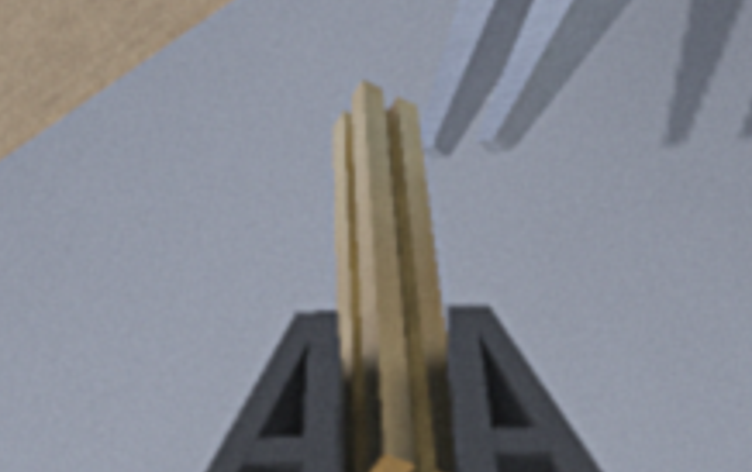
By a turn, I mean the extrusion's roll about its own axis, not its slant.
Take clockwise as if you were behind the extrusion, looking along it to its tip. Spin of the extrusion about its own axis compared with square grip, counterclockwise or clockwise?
Clockwise
